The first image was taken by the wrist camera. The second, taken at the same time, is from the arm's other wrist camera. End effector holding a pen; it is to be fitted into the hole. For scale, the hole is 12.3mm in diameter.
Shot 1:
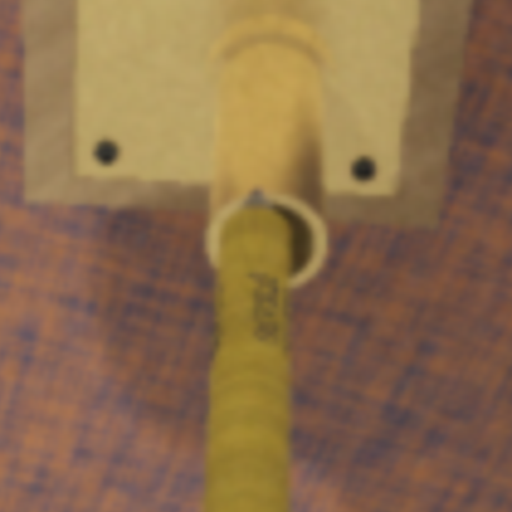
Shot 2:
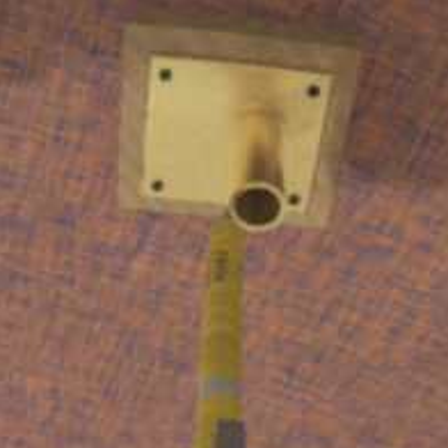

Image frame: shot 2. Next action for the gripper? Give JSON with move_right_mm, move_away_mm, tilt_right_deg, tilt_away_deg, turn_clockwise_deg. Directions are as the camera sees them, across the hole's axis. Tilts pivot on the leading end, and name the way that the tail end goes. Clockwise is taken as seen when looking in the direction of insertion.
{"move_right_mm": 8.1, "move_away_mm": -1.0, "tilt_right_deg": 0, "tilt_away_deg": 0, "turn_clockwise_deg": 0}
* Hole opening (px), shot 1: (266, 243)
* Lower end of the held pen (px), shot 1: (256, 190)
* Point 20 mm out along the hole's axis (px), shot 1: (264, 336)
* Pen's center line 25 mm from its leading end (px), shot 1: (253, 306)
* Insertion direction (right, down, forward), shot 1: [0.02, -0.71, 0.70]
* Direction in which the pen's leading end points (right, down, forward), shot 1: [0.02, -0.71, 0.70]
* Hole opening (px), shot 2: (257, 207)
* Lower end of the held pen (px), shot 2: (227, 210)
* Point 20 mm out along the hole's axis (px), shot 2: (258, 250)
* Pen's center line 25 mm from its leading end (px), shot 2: (224, 265)
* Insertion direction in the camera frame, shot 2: [0.02, -0.71, 0.70]
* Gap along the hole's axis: 0.1 mm
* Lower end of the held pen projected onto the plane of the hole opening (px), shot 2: (227, 209)
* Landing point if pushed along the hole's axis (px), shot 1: (256, 189)
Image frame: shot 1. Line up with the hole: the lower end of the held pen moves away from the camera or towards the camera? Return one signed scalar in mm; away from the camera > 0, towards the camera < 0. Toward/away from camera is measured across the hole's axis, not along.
8.0
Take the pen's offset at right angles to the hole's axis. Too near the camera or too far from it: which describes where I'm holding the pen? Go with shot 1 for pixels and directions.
Too near the camera.
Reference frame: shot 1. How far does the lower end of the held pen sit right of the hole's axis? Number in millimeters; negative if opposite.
-1.5
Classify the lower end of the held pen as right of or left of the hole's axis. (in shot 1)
Left
